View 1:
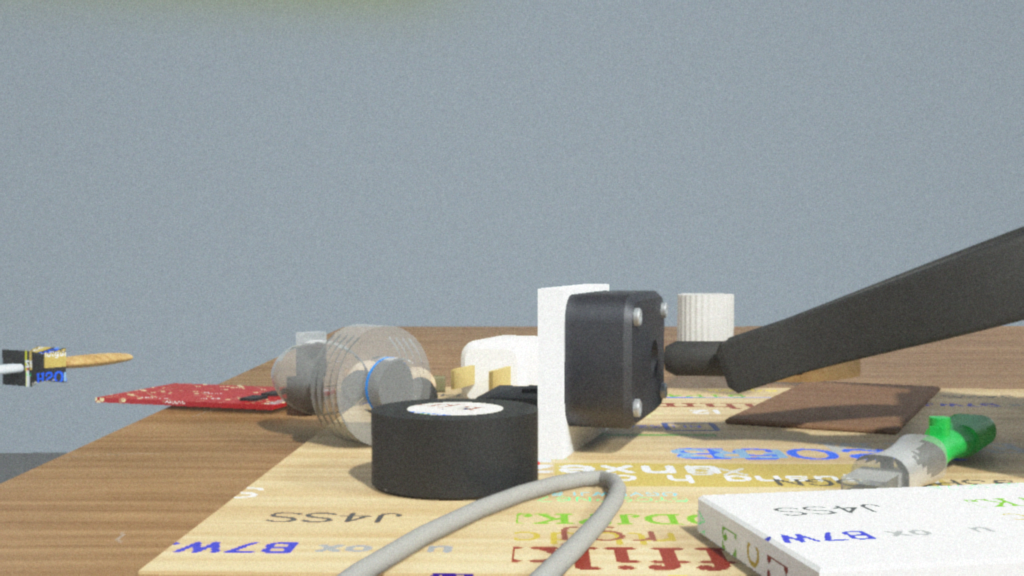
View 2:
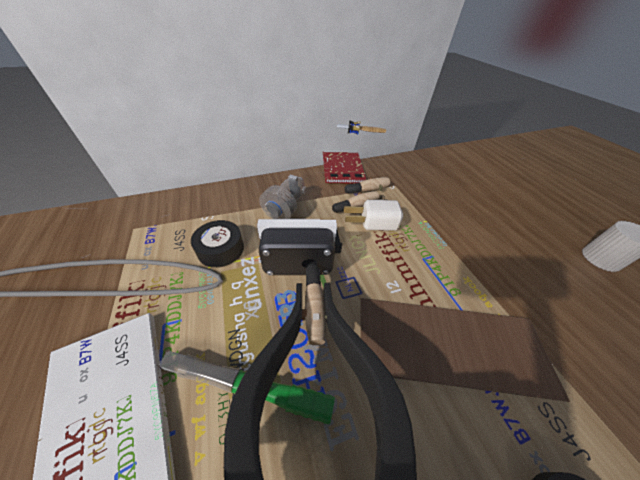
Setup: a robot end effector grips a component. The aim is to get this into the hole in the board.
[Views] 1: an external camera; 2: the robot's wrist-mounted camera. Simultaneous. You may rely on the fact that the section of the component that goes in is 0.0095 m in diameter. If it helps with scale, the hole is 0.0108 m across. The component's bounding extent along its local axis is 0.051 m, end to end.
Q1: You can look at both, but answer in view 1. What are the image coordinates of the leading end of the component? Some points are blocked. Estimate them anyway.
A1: (665, 358)
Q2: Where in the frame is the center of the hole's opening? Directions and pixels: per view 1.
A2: (654, 359)
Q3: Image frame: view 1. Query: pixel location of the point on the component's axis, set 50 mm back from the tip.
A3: (857, 359)
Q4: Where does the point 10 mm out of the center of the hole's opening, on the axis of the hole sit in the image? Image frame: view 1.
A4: (691, 360)
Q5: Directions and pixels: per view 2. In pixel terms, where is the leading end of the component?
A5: (312, 266)
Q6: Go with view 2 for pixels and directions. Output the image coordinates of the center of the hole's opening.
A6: (309, 263)
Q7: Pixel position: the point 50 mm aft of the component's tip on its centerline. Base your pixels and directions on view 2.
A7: (316, 341)
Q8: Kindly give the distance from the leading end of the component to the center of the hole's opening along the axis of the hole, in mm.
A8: 2.7 mm
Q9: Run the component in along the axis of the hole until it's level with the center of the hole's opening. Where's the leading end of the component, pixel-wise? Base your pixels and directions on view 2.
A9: (312, 263)
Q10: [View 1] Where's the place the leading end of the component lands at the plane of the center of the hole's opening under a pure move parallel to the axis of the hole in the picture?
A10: (656, 358)
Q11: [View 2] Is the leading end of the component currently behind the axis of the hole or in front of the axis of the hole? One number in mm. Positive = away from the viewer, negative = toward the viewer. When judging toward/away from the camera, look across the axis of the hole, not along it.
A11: -0.1
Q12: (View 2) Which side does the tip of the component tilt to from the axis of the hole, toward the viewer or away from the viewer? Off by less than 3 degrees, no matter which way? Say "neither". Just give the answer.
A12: neither
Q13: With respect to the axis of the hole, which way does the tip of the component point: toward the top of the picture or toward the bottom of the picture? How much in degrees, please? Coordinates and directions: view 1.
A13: down, 1 degree
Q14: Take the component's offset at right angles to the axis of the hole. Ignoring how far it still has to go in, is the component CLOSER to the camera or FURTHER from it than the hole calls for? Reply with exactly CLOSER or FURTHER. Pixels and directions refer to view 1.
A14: FURTHER
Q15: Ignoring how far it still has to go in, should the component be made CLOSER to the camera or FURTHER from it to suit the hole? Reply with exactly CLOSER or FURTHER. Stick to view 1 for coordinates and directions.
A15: CLOSER
